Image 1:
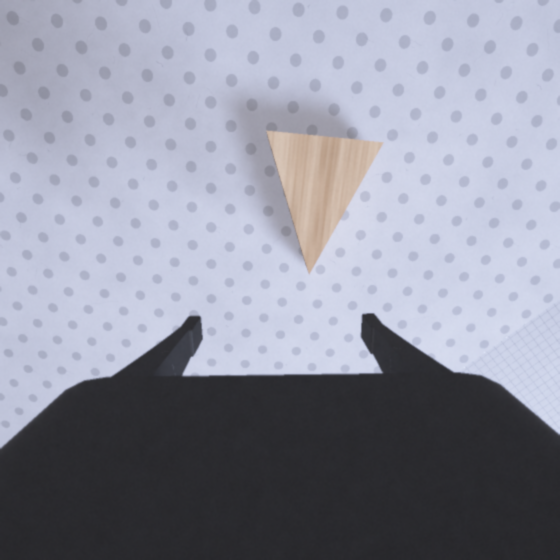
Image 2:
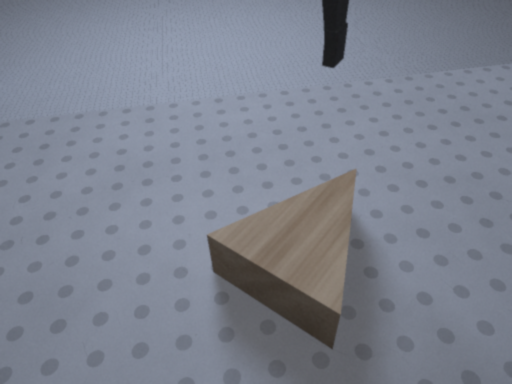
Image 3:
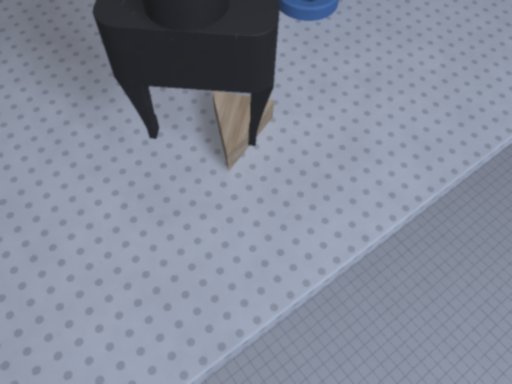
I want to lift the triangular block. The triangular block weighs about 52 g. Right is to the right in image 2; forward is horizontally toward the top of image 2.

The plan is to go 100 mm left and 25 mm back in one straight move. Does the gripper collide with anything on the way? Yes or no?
No
